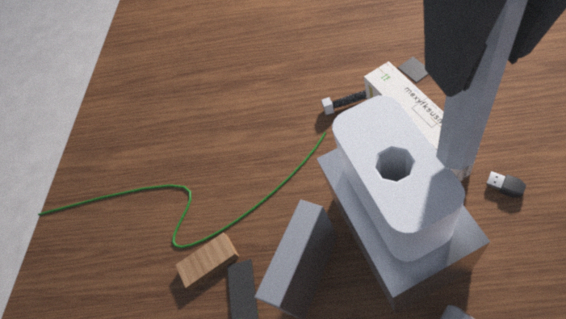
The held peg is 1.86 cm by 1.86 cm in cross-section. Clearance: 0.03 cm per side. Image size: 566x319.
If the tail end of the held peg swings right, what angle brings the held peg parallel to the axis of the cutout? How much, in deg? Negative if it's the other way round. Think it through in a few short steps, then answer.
Tip at (455, 154)
50 mm back along its center line: (472, 86)
If it were straight, that would be at (469, 90)
The difference has a component of 2.3 px right
At about 2.62 px/mm, that's 2.3 / 2.62 = 0.9 mm
Its tail end leans asin(0.9 / 50) = 1° that way, so its tip points left
Answer: -1
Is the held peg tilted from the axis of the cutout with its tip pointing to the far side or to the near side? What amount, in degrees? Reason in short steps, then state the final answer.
If it were straight, the held peg would be seen about 31° from end-on
It's seen about 34° from end-on
Its tail end leans 34 - 31 = 3° to the far side, so its tip points to the near side
Answer: Near side, 3°
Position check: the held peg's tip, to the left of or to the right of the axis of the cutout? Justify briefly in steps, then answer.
Tip at (455, 154), cutout at (394, 163)
Gap along the axis ≈ 6.7 mm
Pushed straight in, it lands at (453, 161)
Its miss has a component of 59.1 px right
Scale that way ≈ 1.92 px/mm
Offset = 59.1 / 1.92 = 30.8 mm
Answer: Right
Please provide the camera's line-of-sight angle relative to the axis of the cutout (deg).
29°
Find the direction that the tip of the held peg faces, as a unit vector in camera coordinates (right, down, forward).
[0.10, 0.53, 0.84]
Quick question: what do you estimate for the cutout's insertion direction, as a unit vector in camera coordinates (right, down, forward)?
[0.12, 0.49, 0.86]
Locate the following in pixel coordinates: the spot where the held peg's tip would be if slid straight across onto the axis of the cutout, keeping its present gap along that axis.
(393, 157)
